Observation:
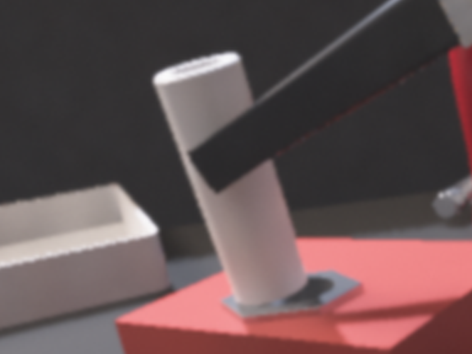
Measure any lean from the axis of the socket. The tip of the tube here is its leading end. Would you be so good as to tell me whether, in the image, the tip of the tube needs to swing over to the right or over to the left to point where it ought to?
It needs to swing 6° over to the left.
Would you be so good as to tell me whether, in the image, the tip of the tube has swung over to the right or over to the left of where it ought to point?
It has swung 6° over to the right.
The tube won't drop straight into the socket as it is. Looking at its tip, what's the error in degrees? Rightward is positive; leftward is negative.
+6°
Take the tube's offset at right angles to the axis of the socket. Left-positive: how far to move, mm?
-6 mm
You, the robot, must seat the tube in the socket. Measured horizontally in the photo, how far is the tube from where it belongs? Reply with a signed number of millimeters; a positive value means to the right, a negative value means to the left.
-6 mm
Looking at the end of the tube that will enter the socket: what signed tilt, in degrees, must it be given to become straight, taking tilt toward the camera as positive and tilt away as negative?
6°
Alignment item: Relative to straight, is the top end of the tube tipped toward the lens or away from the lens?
The top end is tipped 6° toward the lens.
